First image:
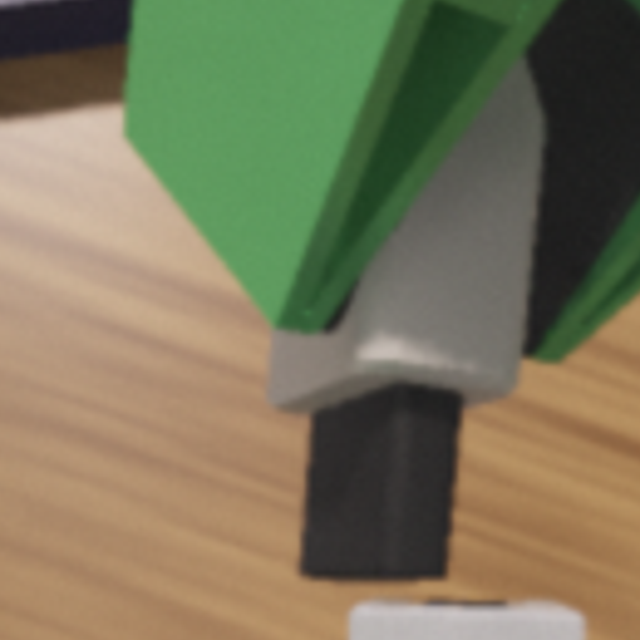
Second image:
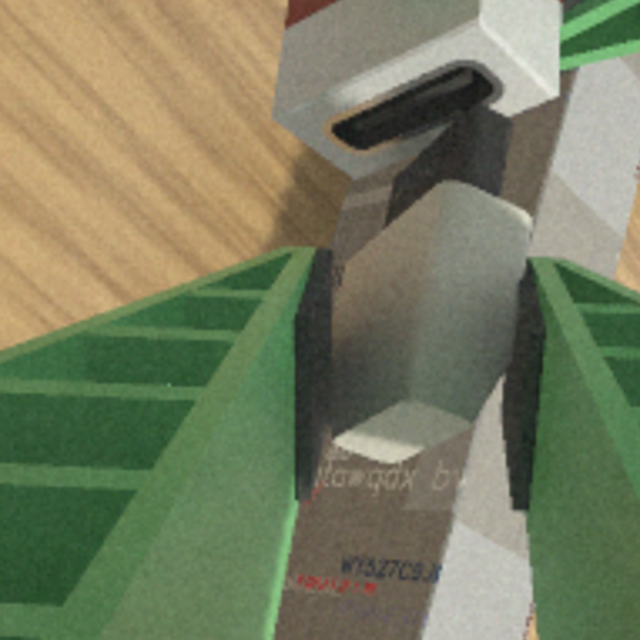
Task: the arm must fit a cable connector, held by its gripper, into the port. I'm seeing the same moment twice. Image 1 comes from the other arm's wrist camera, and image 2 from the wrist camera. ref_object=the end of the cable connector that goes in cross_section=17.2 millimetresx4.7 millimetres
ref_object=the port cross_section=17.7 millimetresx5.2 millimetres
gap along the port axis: 1.3 mm
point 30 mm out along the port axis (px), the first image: (484, 74)
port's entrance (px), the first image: (466, 603)
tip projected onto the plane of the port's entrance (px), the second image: (450, 141)
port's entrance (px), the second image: (409, 110)
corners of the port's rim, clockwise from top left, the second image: (324, 127), (469, 61), (501, 92), (358, 153)

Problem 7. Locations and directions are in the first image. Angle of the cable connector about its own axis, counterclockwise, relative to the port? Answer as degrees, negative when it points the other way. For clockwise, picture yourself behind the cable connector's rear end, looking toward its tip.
22

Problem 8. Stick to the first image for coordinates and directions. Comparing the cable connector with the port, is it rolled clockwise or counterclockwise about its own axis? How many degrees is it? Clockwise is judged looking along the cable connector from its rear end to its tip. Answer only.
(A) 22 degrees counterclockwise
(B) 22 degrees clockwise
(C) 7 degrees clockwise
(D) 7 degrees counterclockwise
A
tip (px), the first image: (368, 579)
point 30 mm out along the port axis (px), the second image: (385, 392)
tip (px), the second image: (450, 151)

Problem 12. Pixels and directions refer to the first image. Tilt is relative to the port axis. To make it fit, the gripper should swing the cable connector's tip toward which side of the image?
Right

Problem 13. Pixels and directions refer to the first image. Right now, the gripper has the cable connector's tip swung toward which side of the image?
Left

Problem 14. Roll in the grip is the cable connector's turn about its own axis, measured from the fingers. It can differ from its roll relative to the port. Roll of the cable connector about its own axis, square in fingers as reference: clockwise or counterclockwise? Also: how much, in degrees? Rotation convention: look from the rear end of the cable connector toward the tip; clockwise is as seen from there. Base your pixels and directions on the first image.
clockwise, 29 degrees

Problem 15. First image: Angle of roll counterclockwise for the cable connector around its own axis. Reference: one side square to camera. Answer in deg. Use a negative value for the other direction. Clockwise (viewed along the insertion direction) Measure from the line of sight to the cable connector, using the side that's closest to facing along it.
19
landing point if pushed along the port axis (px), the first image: (367, 601)

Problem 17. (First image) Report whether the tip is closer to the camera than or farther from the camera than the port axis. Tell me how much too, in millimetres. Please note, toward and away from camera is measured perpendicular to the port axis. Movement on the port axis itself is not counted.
closer, 0.2 mm

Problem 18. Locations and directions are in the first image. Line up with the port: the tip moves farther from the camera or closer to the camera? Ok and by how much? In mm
farther, 0.2 mm
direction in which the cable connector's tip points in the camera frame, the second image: [0.17, -0.90, 0.40]
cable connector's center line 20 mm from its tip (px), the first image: (397, 238)
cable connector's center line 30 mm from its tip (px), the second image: (400, 424)

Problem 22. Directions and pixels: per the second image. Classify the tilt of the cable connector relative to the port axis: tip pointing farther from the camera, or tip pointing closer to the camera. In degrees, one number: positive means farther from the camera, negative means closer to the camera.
0
